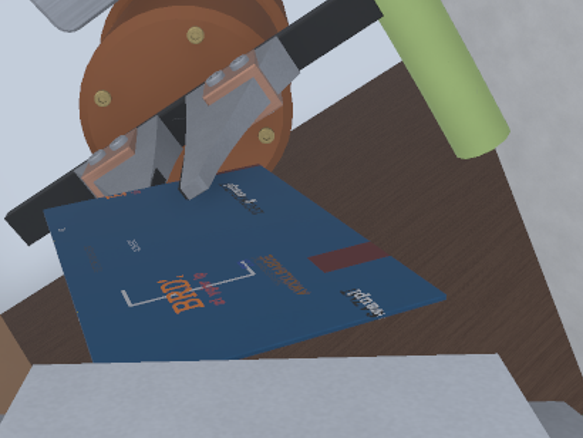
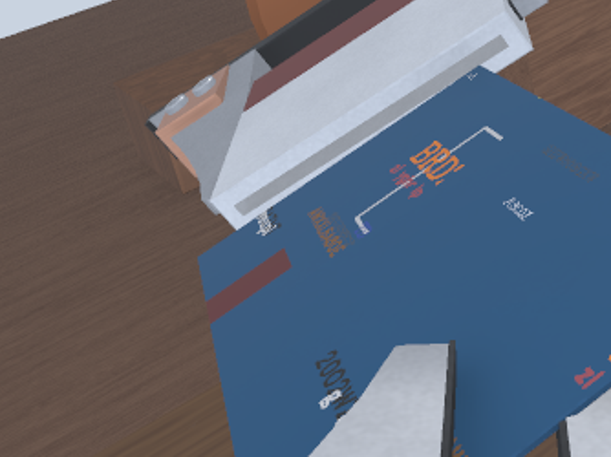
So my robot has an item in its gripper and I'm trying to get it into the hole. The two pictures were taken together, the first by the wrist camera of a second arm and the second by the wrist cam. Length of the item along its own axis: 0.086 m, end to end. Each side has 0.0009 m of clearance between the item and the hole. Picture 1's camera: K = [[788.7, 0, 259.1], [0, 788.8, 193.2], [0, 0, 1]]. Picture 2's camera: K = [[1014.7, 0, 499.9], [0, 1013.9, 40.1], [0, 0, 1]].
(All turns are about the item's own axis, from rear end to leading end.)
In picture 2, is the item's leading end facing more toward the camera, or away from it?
Away
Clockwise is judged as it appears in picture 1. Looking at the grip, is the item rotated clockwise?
Yes
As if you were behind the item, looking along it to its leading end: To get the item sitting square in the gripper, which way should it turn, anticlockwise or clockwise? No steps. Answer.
Clockwise
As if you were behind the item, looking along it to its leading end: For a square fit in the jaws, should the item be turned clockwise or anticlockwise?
Clockwise
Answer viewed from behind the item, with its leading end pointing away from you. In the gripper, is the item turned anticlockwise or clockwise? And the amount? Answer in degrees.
Anticlockwise, 29°
